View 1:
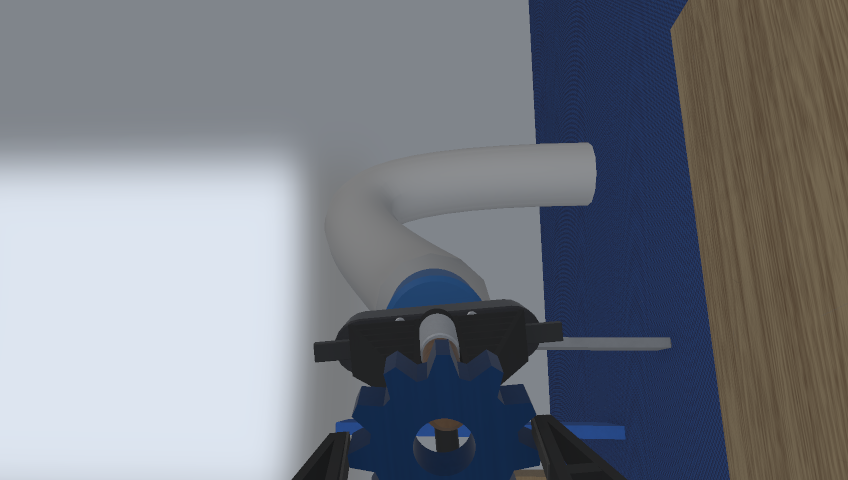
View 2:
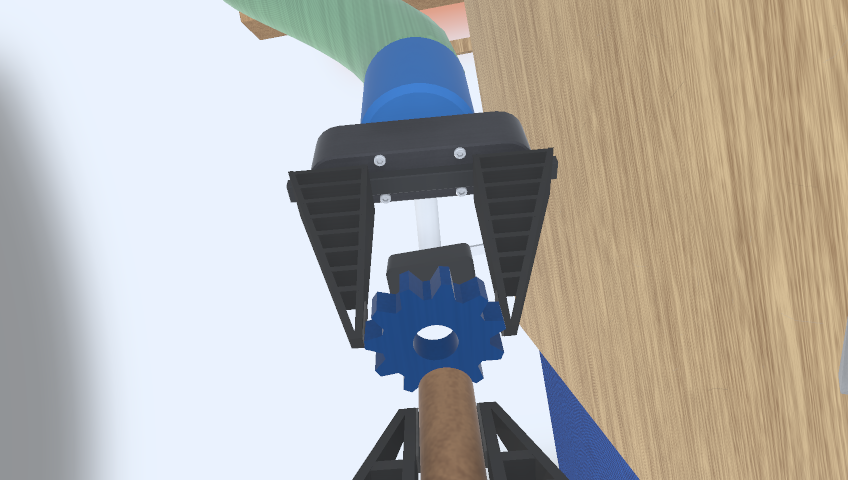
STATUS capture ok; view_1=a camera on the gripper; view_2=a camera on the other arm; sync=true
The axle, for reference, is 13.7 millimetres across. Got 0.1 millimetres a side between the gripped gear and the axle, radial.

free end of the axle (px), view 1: [447, 412]
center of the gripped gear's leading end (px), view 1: [442, 425]
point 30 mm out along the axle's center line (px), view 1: [454, 469]
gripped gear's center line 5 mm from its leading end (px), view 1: [443, 436]
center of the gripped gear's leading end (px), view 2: [435, 343]
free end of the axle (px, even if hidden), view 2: [445, 382]
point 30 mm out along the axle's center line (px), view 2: [439, 311]
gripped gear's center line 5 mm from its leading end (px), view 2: [434, 332]
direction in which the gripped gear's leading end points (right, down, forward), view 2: [0.03, 0.50, -0.87]
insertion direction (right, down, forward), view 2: [0.02, 0.48, -0.88]
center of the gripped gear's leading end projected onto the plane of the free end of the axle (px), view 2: [440, 413]
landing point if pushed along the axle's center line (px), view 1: [438, 379]

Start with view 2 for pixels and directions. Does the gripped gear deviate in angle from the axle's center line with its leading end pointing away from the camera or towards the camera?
away

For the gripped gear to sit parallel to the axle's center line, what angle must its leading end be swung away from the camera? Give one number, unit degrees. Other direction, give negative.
-2

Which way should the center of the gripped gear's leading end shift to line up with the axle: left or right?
right

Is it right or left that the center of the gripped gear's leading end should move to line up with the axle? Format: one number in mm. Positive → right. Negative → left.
2

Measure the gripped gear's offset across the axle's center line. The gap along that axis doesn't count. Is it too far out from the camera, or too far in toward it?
Too far out from the camera, 10 mm.

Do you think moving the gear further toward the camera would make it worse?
No

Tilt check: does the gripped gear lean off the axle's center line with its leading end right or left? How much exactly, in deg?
right, 1°

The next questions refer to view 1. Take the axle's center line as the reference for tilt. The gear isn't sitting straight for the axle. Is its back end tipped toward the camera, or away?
Away

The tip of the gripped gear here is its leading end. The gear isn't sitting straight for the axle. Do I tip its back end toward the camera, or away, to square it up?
Toward

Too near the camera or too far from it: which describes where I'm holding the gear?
Too near the camera.

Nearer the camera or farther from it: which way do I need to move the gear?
Farther from it.
